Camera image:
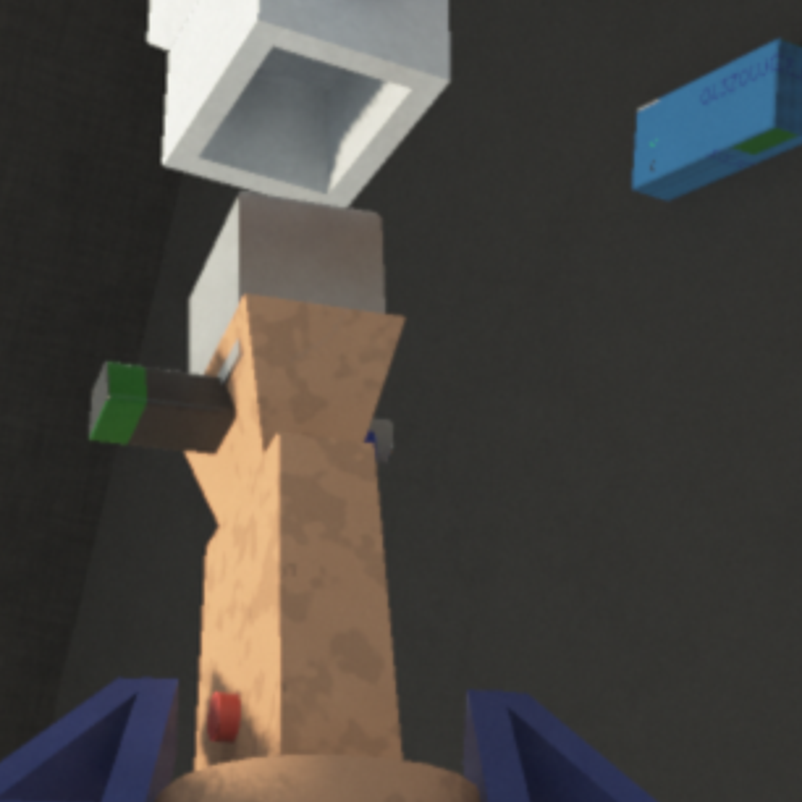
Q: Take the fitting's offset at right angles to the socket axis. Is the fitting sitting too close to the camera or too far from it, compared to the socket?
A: Too far

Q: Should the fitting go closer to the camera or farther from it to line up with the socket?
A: Closer

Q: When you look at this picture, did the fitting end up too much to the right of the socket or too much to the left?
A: left

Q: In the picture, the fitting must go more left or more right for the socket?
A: More right

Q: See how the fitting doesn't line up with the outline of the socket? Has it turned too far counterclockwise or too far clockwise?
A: counterclockwise

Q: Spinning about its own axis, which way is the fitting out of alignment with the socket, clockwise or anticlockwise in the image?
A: It's out anticlockwise.

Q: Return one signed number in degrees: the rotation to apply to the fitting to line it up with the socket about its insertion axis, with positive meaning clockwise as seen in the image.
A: 7

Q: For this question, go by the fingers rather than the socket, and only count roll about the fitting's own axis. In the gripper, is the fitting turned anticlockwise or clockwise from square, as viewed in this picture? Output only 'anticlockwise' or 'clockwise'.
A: clockwise

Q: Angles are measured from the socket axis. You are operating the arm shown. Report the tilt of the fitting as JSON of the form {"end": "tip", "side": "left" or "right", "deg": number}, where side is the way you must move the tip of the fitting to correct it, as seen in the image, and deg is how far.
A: {"end": "tip", "side": "right", "deg": 2}

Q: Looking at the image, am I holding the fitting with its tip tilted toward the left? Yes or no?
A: Yes

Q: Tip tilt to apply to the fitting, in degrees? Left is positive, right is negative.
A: -2°
